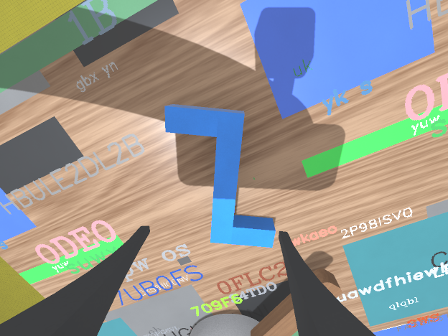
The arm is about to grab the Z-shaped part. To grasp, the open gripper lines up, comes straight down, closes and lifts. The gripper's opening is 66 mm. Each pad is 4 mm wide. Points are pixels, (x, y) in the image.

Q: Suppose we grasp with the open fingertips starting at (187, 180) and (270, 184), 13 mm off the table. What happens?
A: It's held firmly, and lifts cleanly.
